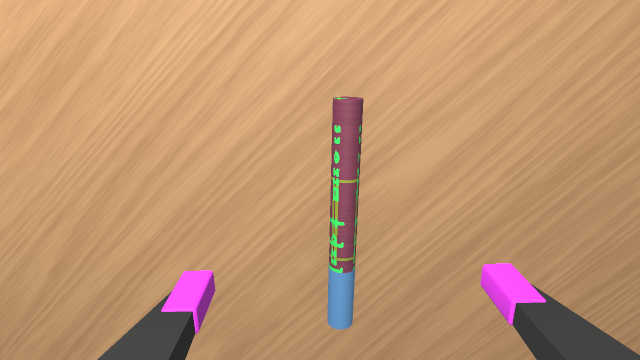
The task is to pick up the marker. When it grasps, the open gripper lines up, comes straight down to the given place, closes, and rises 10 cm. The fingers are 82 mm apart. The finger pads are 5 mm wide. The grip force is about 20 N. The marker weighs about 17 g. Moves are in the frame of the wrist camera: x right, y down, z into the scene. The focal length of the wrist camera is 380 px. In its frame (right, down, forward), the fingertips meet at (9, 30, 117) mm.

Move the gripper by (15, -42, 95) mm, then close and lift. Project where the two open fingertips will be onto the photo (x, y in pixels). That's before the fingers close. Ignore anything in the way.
(289, 160) and (436, 157)

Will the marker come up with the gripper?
Yes

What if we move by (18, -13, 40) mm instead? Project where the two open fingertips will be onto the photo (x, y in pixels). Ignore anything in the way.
(286, 224) and (484, 220)

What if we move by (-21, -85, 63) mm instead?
(208, 64) and (381, 62)

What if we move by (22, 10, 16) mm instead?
(291, 298) and (524, 292)

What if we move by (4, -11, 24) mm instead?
(243, 234) and (464, 229)
